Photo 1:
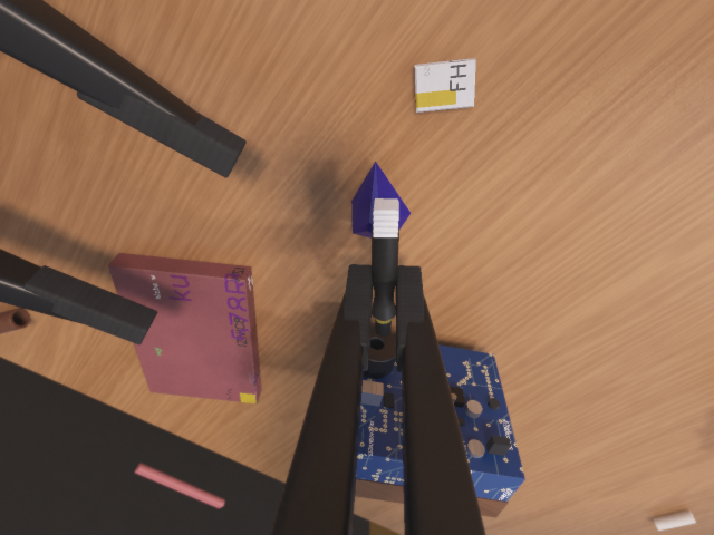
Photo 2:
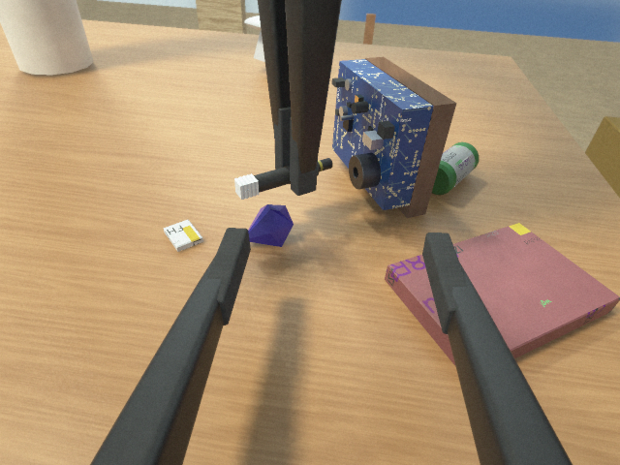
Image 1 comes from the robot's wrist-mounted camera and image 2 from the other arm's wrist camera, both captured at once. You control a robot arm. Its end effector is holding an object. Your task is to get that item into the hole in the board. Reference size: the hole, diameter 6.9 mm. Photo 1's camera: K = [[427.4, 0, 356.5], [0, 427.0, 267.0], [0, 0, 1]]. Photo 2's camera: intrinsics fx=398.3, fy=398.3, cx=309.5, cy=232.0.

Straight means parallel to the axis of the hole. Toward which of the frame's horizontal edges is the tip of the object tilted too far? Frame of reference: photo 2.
Toward the top edge
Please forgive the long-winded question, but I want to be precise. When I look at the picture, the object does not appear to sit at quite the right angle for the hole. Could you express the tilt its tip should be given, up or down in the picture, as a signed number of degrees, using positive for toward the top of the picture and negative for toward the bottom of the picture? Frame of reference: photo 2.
-6°
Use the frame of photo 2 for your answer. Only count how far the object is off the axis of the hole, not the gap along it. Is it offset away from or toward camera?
Toward
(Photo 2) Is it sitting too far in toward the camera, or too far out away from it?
Too far in toward the camera
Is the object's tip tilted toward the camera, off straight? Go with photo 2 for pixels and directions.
No.
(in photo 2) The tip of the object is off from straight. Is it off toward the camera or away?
away
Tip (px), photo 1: (383, 331)
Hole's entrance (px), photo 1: (376, 343)
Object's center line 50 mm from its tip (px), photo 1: (385, 223)
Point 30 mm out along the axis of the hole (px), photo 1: (390, 293)
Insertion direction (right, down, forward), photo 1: [-0.17, 0.79, 0.59]
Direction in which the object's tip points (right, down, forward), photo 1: [0.02, 0.81, 0.58]
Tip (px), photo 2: (330, 163)
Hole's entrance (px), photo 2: (355, 172)
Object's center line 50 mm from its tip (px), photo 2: (250, 185)
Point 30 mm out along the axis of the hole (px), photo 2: (309, 180)
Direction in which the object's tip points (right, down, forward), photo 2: [0.86, -0.31, 0.41]
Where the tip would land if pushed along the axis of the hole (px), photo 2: (357, 158)
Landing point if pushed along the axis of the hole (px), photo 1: (374, 359)
